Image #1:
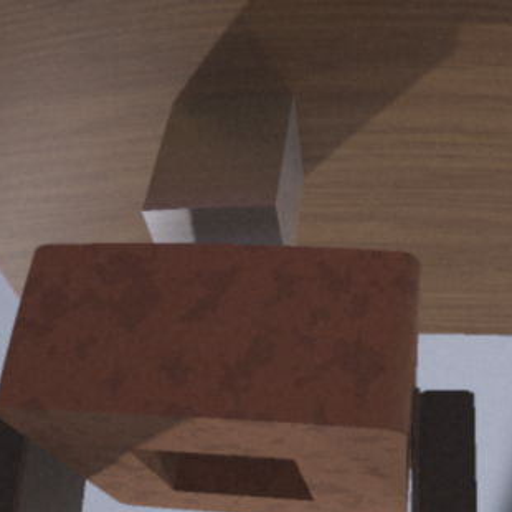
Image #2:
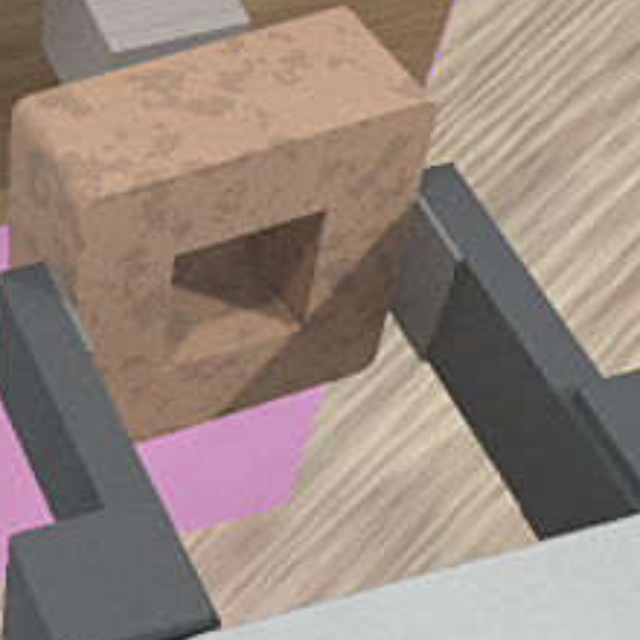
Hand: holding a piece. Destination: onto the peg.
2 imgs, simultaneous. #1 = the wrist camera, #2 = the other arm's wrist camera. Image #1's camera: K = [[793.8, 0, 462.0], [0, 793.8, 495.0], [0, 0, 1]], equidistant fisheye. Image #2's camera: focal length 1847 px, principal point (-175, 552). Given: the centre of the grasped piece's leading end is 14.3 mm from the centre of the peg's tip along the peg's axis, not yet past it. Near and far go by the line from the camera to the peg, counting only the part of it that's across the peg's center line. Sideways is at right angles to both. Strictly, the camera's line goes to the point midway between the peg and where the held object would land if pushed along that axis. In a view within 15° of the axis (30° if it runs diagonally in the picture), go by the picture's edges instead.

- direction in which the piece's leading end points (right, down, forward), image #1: [0.06, -0.97, 0.24]
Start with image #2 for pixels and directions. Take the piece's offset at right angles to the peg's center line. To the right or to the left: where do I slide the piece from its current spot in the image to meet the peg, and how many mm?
To the right, 6.1 mm
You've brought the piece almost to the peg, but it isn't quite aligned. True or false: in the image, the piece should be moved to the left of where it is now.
False
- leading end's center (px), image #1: (249, 331)
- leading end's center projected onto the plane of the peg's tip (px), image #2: (125, 111)
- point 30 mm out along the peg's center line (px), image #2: (269, 269)
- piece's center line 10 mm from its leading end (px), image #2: (206, 246)
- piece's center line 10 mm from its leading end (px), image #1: (236, 407)
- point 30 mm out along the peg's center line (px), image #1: (189, 453)
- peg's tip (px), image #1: (219, 250)
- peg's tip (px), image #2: (172, 91)
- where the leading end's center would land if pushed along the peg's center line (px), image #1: (261, 241)
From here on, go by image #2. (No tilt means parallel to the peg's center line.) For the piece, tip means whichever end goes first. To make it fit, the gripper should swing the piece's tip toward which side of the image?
Right
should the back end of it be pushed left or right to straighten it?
left
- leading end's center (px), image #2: (168, 193)
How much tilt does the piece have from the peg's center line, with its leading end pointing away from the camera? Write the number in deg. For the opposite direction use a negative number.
+4
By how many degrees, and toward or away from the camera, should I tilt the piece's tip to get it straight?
4 degrees, toward the camera.
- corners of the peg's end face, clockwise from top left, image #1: (141, 211), (275, 205), (291, 286), (173, 289)
